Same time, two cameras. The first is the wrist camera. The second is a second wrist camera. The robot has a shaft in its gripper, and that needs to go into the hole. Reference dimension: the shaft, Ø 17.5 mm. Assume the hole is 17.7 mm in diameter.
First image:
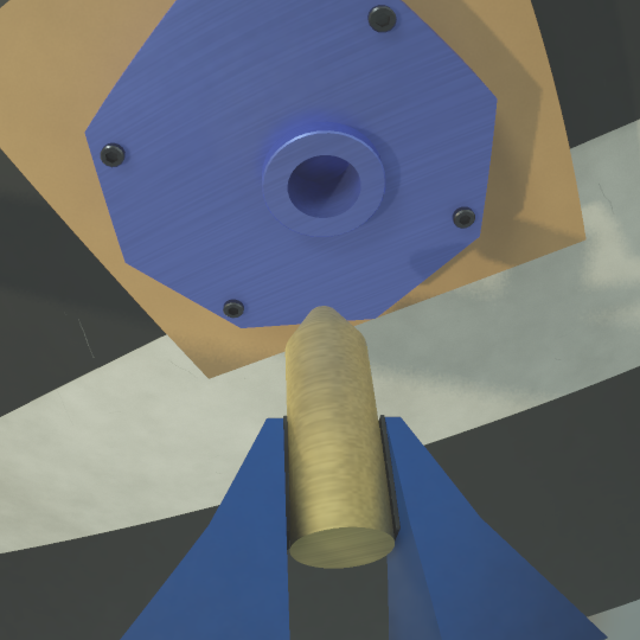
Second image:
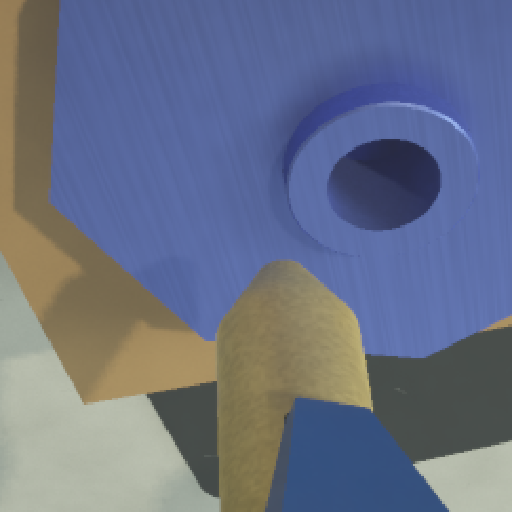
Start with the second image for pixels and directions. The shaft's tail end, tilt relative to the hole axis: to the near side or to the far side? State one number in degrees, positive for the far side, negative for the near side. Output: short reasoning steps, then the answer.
If it were straight, the shaft would be seen about 44° from end-on
It's seen about 44° from end-on
Its tail end leans 44 - 44 = 0°
Answer: 0
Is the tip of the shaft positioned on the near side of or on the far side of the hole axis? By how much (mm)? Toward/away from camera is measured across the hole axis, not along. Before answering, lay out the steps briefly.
The second image: tip at (282, 279), hole at (384, 186)
The first image: tip at (323, 316), hole at (324, 187)
Let g be the gap along the axis, d the offset away from the second image's camera, and s the offset to the right in the second image
s ≈ -16.1 mm
In the second image it looks 8.6 mm out along the axis: 0.64 g + 0.77 d + 0.06 s = 8.6
In the first image it looks -4.4 mm across the axis (right is positive): 0.96 d - 0.27 s = -4.4
Solving: g = 25.9 mm, d = -9.1 mm
Answer: 9.1 mm to the near side
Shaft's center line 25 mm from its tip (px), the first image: (331, 404)
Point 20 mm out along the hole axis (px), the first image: (331, 235)
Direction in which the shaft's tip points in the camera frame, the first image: [0.00, -0.71, 0.70]
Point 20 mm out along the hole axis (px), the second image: (405, 277)
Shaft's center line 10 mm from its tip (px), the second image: (287, 336)
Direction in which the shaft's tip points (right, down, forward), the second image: [0.00, -0.71, 0.70]
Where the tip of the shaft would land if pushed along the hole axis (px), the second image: (269, 157)
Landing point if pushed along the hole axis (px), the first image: (316, 248)
